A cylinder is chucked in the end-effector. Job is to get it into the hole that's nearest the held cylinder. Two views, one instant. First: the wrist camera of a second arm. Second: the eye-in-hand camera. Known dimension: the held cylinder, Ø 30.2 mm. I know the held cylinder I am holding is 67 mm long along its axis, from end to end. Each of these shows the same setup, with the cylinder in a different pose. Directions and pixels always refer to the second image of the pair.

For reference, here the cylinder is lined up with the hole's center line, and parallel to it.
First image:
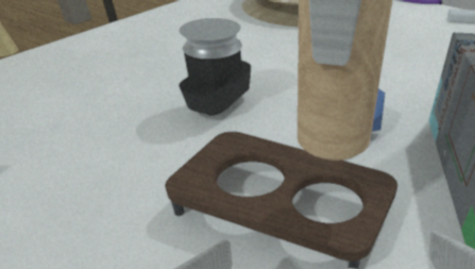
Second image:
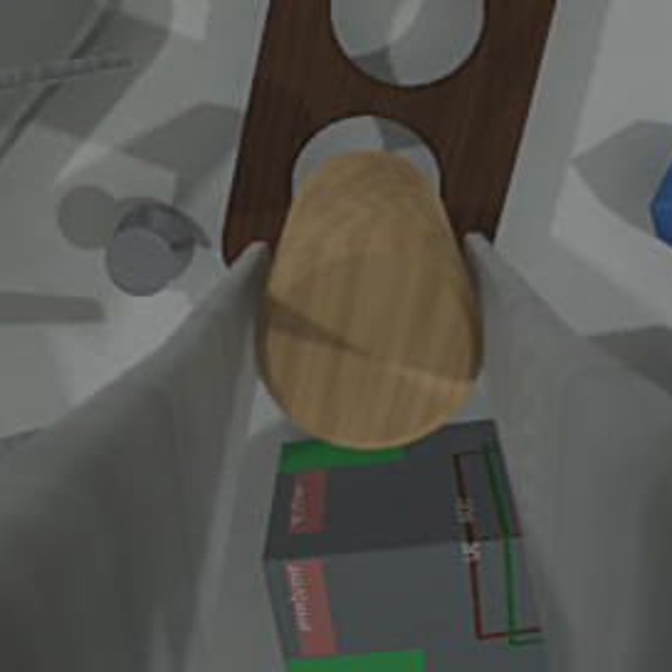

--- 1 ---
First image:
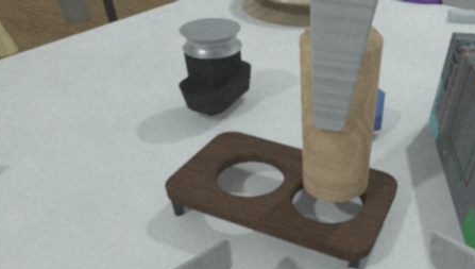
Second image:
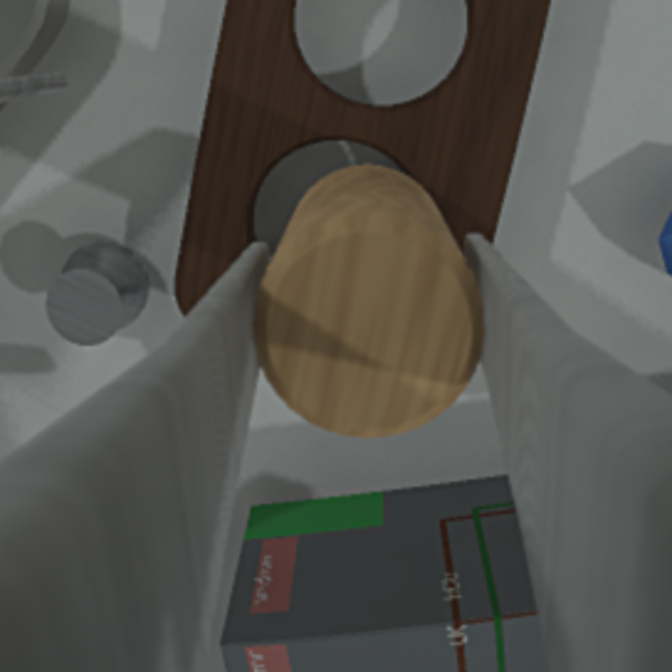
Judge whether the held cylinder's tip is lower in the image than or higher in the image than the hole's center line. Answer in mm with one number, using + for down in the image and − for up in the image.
2.1
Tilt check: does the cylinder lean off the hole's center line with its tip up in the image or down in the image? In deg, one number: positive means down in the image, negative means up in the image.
3
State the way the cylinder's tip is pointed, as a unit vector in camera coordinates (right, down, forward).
[0.03, -0.20, 0.98]
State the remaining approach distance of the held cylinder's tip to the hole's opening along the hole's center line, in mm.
2.7 mm

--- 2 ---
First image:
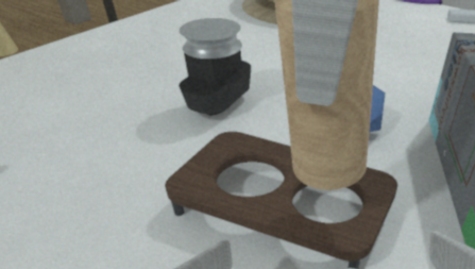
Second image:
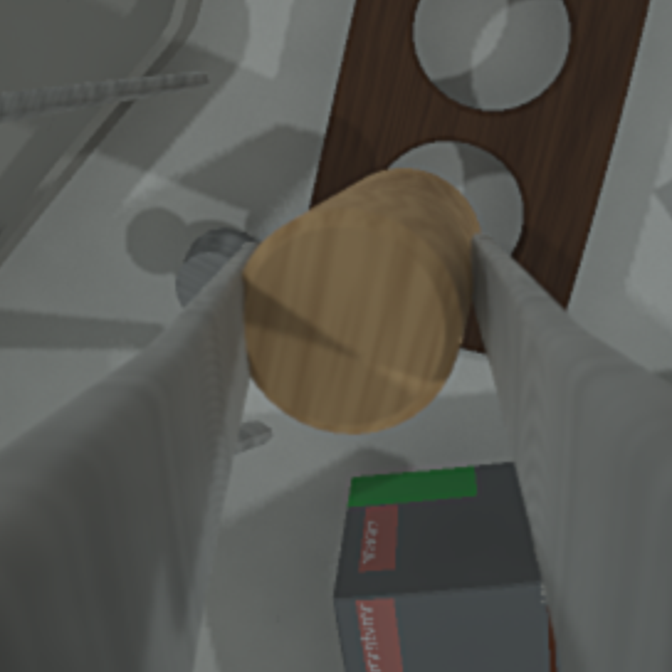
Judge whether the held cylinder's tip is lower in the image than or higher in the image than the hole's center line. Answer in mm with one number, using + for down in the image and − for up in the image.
0.5
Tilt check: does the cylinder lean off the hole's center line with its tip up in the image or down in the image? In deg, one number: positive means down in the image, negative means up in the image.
4
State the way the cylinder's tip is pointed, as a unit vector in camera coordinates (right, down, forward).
[0.20, -0.18, 0.96]
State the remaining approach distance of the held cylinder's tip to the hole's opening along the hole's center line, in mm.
22.3 mm

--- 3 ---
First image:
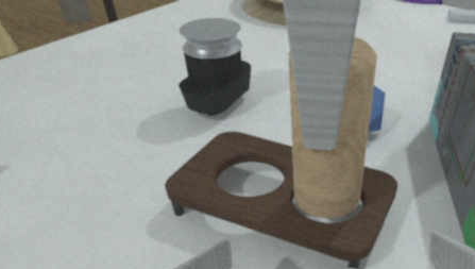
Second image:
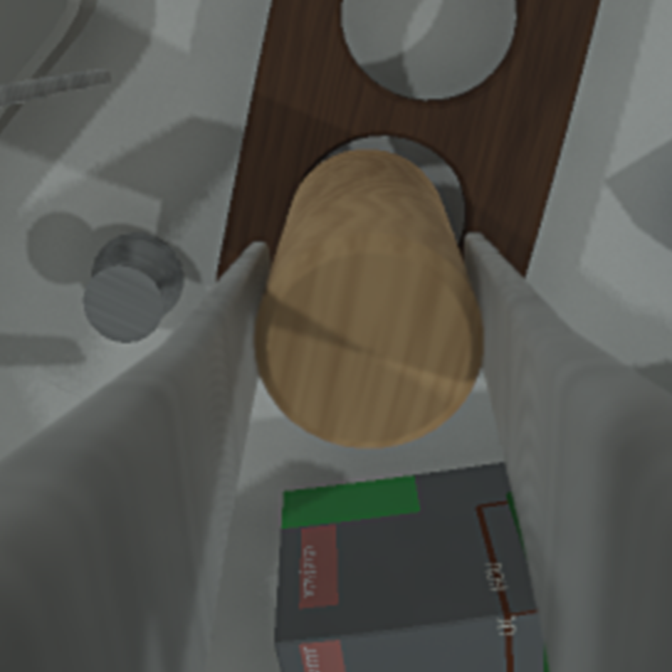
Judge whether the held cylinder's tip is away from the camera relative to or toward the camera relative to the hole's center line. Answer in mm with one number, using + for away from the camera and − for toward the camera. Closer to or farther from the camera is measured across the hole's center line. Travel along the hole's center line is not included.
-0.8
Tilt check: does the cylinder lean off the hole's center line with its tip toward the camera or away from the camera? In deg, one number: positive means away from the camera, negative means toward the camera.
2
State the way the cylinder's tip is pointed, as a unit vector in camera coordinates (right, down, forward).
[0.03, -0.29, 0.96]
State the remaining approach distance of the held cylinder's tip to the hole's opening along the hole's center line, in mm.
1.3 mm

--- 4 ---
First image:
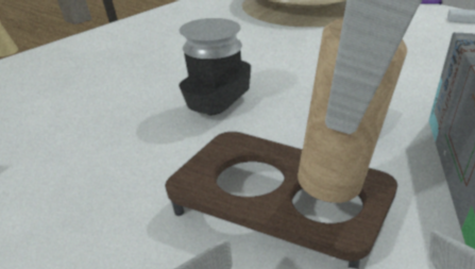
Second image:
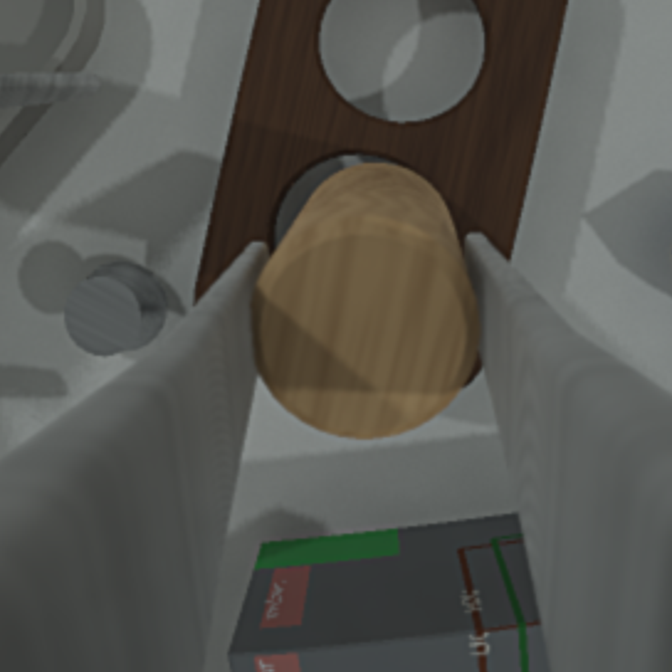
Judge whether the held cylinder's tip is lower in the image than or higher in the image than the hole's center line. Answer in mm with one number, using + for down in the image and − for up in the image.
-0.4
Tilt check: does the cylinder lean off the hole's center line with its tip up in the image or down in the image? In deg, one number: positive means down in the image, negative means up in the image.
-7
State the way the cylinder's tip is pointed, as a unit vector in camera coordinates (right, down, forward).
[0.07, -0.21, 0.97]
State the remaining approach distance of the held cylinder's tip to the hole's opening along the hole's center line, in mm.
4.9 mm
